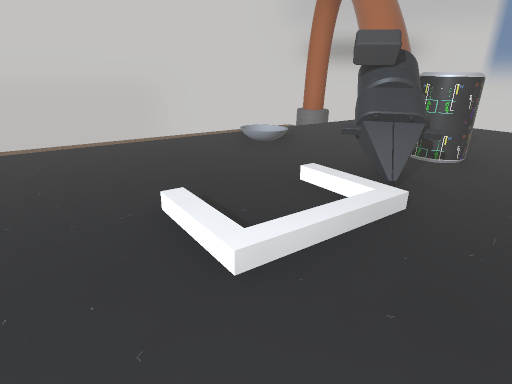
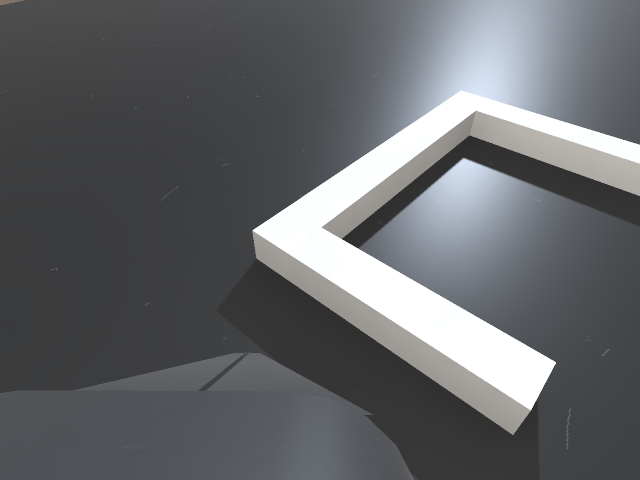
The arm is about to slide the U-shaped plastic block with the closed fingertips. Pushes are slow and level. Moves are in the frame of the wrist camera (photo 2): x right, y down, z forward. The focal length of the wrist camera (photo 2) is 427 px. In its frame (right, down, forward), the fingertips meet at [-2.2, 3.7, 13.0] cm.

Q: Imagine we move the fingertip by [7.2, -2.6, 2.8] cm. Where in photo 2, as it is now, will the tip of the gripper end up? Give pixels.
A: [454, 270]

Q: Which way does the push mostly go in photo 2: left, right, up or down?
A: right

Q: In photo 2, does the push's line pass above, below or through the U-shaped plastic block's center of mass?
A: Below it

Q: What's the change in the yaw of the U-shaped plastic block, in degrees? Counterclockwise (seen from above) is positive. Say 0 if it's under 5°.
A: 12
